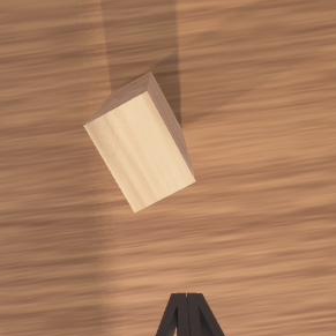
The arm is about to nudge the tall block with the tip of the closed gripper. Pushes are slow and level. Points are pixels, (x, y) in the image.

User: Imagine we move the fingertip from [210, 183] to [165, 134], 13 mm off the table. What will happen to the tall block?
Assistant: It slides along with almost no turn.
